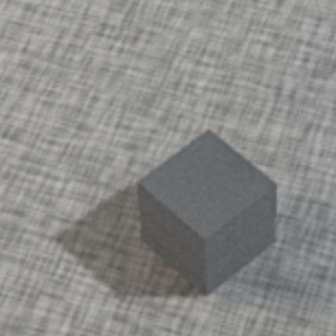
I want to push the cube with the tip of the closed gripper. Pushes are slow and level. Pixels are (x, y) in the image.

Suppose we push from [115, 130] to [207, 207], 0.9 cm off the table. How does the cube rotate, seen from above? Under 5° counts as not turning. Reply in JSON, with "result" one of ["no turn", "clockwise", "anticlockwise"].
{"result": "clockwise"}
